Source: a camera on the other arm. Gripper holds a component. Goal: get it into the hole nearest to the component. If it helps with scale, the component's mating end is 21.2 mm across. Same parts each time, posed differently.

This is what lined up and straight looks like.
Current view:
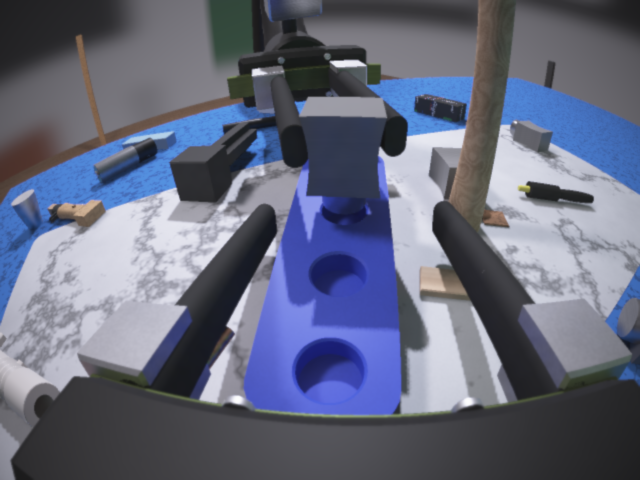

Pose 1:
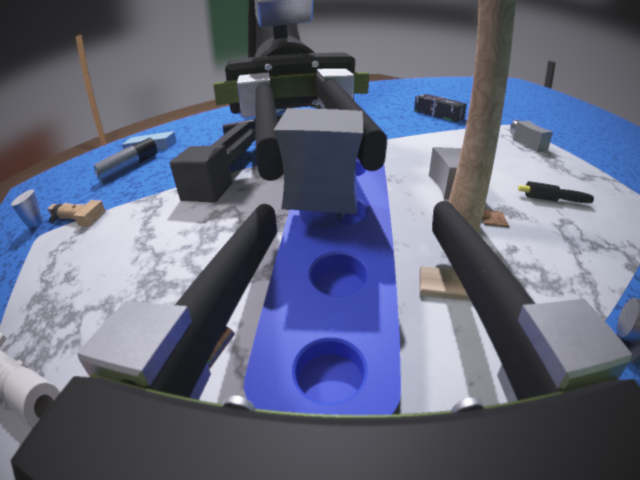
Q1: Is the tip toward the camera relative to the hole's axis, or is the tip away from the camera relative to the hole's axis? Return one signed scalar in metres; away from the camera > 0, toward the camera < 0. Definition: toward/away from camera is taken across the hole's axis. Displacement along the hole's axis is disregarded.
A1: -0.0053
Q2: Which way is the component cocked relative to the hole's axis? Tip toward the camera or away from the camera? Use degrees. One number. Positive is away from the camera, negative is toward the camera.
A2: -0.7
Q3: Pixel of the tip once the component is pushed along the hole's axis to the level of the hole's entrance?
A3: [321, 216]

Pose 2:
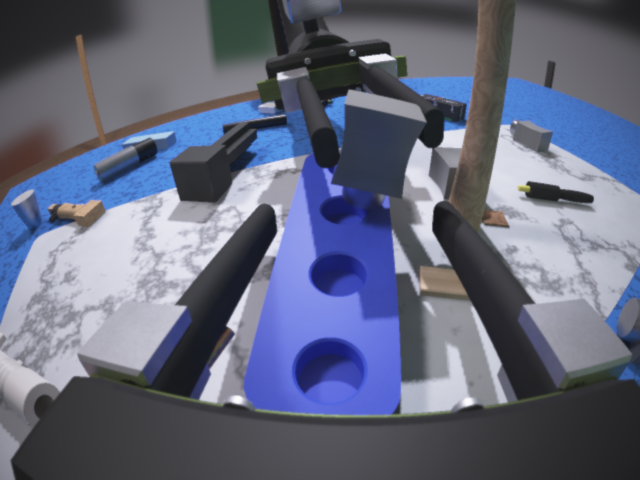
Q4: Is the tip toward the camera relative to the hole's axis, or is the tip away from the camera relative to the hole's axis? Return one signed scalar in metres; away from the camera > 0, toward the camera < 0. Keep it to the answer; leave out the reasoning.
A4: 0.0036
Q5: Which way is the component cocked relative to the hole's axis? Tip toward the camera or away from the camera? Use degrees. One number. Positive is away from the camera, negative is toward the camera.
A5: -2.1
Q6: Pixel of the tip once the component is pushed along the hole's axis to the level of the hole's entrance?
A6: [362, 205]

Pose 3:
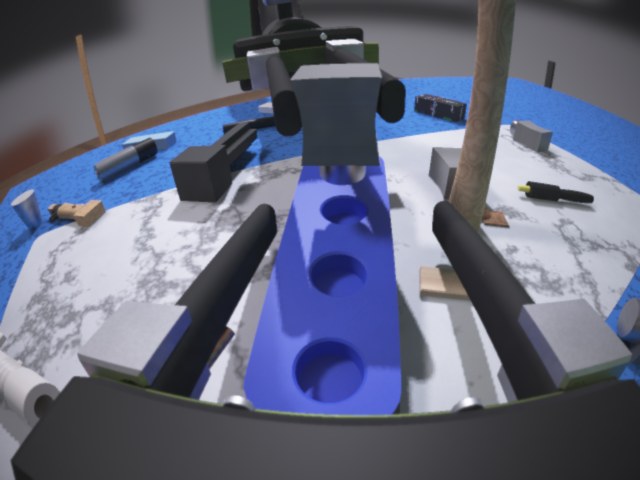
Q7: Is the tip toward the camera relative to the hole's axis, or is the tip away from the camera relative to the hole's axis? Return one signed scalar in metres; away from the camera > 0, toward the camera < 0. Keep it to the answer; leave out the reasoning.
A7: 0.0018
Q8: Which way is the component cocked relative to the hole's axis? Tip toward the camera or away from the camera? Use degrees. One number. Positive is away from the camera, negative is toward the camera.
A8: 0.5
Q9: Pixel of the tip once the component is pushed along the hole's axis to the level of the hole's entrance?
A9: [342, 206]

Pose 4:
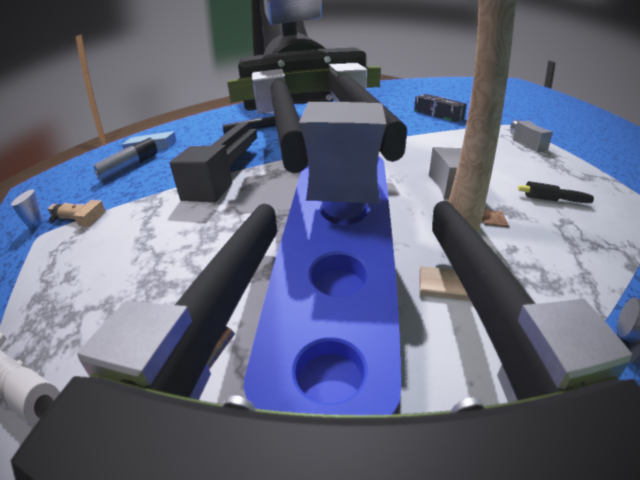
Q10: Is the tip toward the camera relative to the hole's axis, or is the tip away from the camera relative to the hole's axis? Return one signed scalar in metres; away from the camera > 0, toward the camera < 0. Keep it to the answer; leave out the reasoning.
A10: -0.0002
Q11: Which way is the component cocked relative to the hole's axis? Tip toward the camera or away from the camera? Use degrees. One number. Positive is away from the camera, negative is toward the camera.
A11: 0.0
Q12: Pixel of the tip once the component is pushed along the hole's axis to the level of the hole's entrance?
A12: [343, 209]

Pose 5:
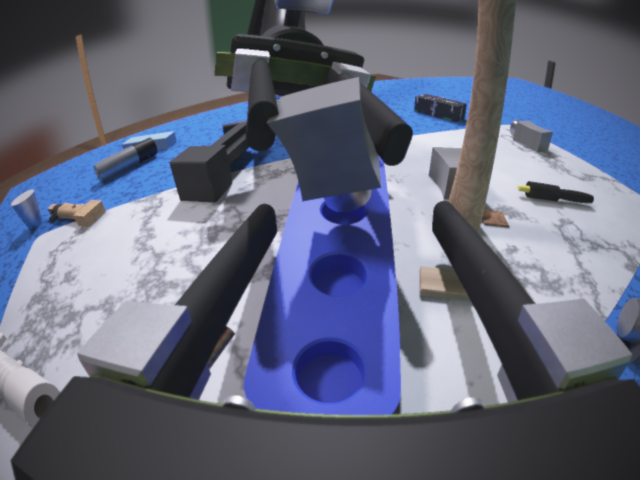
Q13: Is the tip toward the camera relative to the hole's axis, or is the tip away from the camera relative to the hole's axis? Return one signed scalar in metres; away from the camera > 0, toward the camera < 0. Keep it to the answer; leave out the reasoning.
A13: -0.0082
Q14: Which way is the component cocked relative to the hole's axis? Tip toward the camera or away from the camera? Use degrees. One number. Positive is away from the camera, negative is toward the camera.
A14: 3.7
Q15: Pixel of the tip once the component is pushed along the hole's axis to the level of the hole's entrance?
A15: [348, 219]

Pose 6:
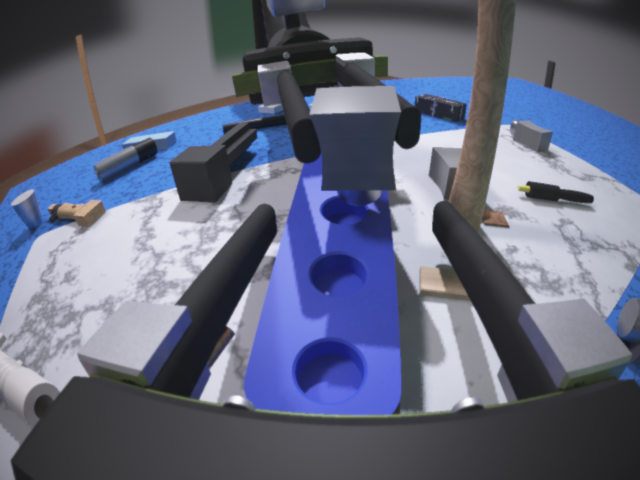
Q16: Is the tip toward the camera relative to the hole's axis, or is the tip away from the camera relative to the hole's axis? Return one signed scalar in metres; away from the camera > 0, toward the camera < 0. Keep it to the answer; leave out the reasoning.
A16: 0.0019
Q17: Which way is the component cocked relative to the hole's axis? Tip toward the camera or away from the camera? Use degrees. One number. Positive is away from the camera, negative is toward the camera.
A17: 6.8
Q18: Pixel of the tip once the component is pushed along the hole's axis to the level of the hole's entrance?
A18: [358, 206]
